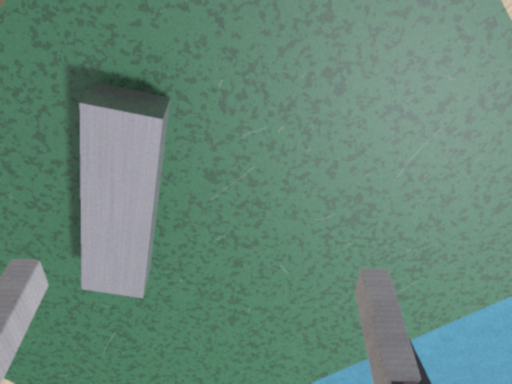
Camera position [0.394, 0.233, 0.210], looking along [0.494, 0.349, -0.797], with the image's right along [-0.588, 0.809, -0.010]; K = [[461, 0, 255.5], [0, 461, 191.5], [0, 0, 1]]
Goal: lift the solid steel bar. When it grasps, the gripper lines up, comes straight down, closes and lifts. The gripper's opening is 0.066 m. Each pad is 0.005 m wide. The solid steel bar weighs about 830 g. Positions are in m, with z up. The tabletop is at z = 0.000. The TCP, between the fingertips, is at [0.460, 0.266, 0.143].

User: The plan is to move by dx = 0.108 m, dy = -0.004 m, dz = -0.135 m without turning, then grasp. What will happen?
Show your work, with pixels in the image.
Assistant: Open fingertips: [58, 196] and [176, 200]
Their height above the table: 0.008 m
Way in: clear.
The fingers overlap it by 0.015 m from their tips.
Width at the pads: 0.038 m
Once gripped, the pads press on it about 10° from head-on.
Weight: about 830 g
Center of mass: [121, 203], 0.001 m horizontally from the middle of where it's gripped
The pads can hold that.
Answer: It's held firmly, and lifts cleanly.

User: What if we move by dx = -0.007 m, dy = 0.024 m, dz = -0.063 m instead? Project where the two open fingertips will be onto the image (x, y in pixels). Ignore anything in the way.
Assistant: [193, 147] and [392, 153]

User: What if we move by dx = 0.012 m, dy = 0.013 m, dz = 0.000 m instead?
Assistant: [82, 323] and [363, 330]

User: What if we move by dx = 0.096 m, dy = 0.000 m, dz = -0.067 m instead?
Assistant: [23, 279] and [177, 283]

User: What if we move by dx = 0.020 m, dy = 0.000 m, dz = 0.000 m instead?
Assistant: [13, 320] and [296, 327]
